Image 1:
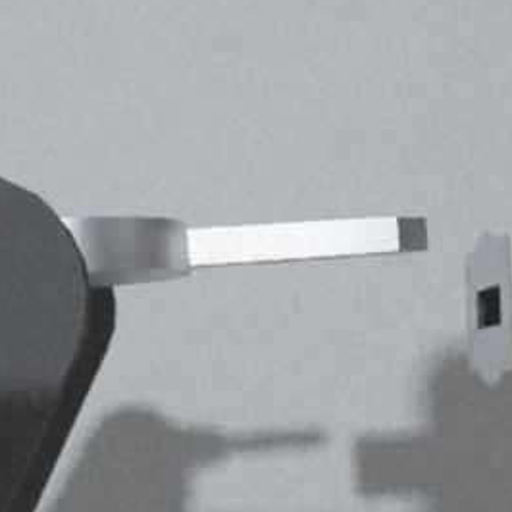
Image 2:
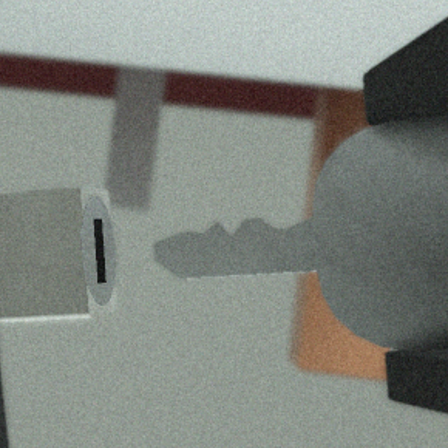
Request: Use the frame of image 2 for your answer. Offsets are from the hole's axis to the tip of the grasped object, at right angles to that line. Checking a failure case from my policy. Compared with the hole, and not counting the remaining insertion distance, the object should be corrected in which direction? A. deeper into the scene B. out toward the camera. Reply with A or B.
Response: B
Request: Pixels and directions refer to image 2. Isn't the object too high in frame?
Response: No
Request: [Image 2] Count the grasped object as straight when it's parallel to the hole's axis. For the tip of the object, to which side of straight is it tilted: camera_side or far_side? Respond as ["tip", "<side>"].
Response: ["tip", "far_side"]
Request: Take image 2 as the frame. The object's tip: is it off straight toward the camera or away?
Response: Away, by 3°.
